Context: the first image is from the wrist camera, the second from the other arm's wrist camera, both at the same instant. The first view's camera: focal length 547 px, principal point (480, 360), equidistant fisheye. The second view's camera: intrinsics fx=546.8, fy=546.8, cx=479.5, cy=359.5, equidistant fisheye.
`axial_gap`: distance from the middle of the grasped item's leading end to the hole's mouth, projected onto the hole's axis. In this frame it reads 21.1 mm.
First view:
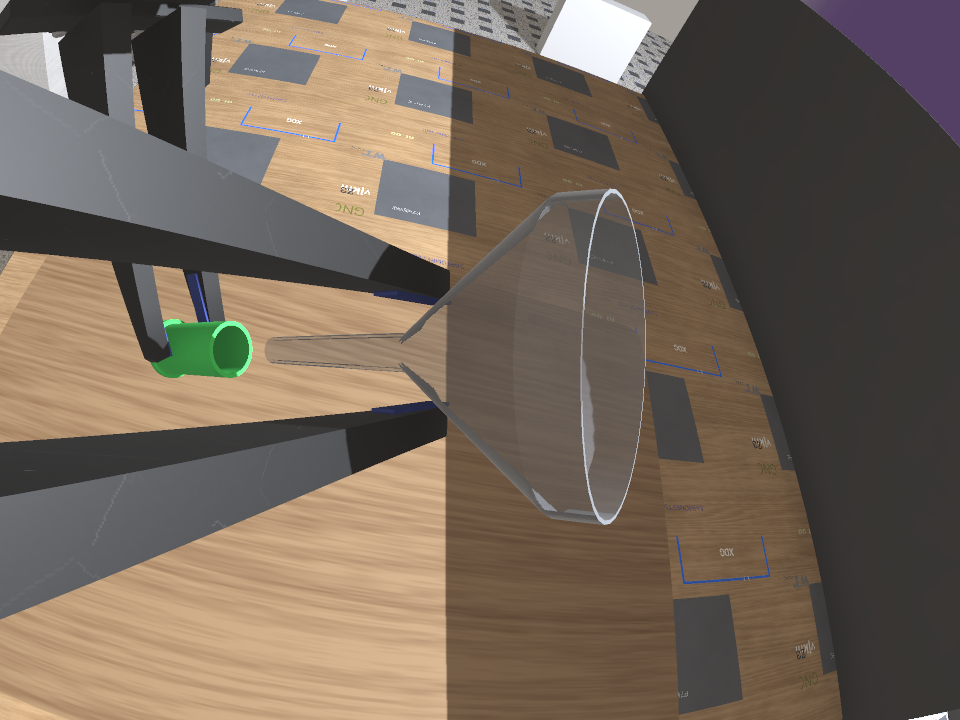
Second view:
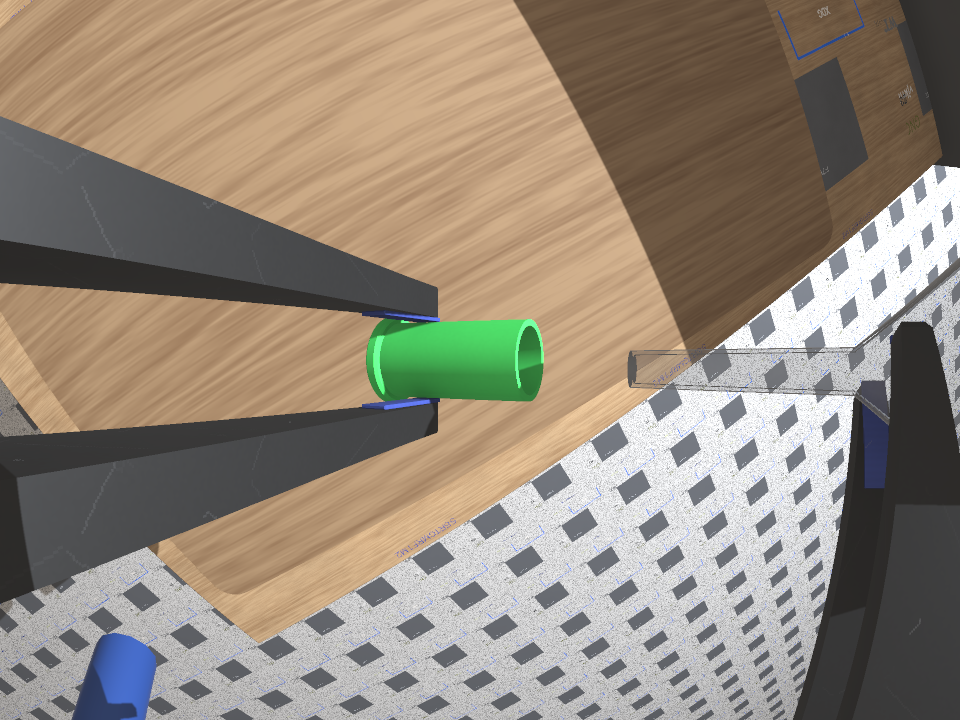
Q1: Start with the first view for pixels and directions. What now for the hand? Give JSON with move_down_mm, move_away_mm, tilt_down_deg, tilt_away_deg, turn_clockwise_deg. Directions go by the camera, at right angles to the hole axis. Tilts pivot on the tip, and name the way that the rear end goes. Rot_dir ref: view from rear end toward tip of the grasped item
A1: {"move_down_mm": 0.0, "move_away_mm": 1.7, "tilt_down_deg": 0, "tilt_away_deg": 0, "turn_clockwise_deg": 0}
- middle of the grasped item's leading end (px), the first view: (274, 350)
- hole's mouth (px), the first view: (231, 349)
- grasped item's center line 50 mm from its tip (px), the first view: (429, 353)
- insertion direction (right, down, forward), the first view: [-0.91, -0.02, 0.42]
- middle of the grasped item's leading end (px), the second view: (630, 369)
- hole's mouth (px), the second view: (530, 360)
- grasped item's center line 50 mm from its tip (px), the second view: (882, 371)
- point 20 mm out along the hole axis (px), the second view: (625, 360)
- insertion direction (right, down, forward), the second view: [-0.90, 0.00, 0.43]
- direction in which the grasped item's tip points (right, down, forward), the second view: [-0.90, -0.01, 0.43]
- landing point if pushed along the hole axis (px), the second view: (529, 368)
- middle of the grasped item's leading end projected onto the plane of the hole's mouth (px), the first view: (227, 349)
